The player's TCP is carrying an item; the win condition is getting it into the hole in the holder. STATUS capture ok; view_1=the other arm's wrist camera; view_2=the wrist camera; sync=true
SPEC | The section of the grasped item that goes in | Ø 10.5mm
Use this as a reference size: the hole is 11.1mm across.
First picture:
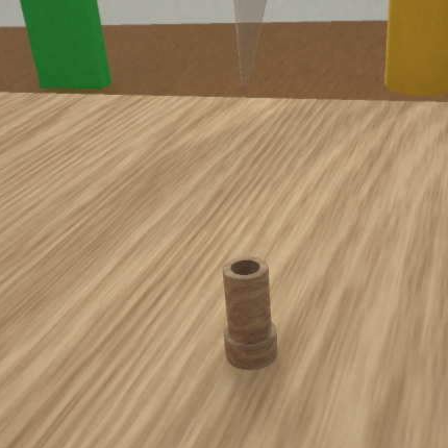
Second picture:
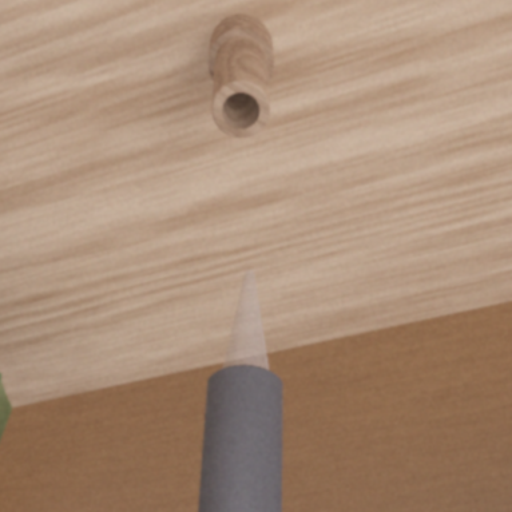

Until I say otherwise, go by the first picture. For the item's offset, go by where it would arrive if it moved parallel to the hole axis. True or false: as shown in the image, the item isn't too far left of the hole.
True

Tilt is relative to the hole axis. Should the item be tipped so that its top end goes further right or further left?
left

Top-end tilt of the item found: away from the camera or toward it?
The top end is tilted 8° toward the camera.

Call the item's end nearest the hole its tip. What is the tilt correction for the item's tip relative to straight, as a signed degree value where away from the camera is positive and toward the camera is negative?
-8°

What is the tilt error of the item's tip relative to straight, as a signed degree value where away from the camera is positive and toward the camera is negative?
+8°
